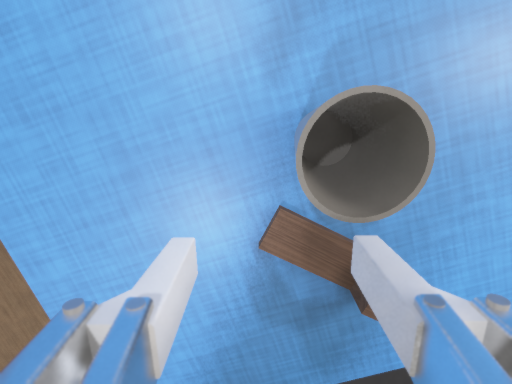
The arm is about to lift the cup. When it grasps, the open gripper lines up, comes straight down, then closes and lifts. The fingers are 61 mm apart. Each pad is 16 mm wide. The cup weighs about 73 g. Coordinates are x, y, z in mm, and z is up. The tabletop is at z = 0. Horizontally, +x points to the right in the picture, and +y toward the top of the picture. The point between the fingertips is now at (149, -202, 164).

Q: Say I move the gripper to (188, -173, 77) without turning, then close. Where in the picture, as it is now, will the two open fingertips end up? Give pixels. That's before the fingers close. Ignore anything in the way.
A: (280, 150) and (374, 149)

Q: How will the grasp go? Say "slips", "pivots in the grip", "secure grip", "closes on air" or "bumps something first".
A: secure grip

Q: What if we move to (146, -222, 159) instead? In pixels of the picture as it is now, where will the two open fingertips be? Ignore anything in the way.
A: (194, 292) and (337, 290)

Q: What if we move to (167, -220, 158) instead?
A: (243, 287) and (386, 286)

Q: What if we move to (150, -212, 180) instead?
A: (192, 305) and (368, 303)

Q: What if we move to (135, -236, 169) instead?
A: (165, 337) and (315, 336)

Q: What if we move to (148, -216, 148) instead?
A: (202, 266) and (337, 265)

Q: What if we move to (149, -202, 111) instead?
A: (215, 210) and (323, 209)

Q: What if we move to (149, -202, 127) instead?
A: (210, 221) and (330, 220)

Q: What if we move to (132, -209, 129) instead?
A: (177, 235) and (296, 234)
